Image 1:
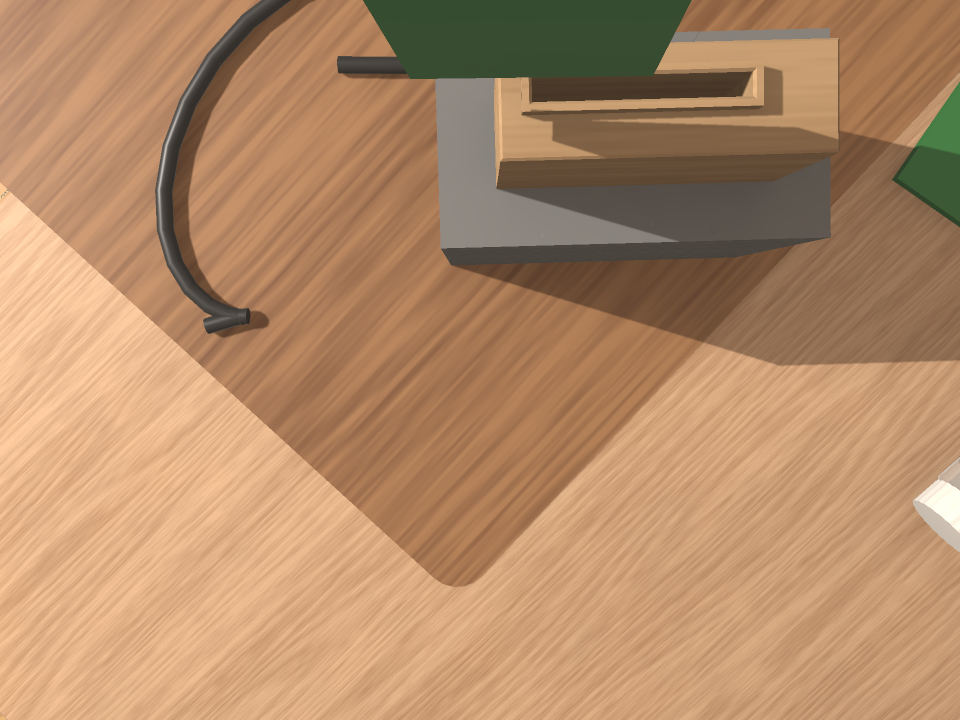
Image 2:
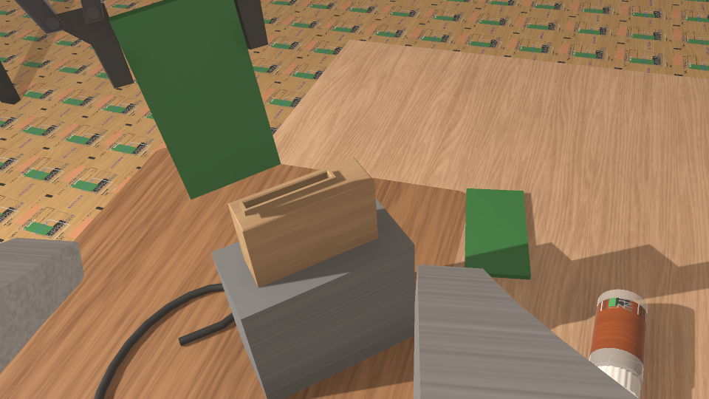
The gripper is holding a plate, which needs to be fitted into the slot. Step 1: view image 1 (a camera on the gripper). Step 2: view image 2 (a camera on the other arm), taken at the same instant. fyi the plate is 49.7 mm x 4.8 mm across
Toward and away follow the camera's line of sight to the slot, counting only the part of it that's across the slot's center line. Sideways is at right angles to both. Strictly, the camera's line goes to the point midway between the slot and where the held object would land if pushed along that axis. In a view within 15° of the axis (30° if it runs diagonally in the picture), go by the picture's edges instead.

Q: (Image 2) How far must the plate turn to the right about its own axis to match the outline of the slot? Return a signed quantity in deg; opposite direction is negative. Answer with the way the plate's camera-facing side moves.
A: 2
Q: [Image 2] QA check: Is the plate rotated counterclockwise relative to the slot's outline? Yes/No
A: No
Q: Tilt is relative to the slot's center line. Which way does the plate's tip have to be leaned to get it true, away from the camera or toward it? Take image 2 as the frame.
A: Toward
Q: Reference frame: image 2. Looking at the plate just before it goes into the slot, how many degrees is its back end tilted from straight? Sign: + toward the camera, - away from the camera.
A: +2°
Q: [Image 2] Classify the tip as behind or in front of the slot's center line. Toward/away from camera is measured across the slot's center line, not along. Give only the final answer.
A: in front
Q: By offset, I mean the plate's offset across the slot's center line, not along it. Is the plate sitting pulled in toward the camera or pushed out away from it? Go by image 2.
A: Pulled in toward the camera, 5.3 mm.
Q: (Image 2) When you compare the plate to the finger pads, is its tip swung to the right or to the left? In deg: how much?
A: right, 3°
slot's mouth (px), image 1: [643, 86]
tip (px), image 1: [530, 65]
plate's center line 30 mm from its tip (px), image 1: [528, 19]
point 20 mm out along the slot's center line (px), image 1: [661, 60]
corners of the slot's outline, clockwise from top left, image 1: [531, 76], [753, 70], [754, 95], [532, 101]
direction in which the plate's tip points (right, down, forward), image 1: [0.06, -0.08, 1.00]
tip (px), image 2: [235, 179]
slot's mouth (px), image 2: [287, 188]
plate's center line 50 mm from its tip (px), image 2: [206, 100]
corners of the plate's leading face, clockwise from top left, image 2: [189, 194], [278, 159], [281, 164], [191, 200]
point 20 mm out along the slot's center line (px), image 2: [282, 160]
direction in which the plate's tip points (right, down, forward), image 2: [0.13, 0.71, 0.69]
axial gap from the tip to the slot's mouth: 18.7 mm
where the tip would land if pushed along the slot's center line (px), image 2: [242, 205]
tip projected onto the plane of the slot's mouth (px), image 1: [525, 88]
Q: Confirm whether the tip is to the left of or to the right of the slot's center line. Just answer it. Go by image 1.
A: left
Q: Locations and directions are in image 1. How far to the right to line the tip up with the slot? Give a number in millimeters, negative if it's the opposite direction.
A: 23.7
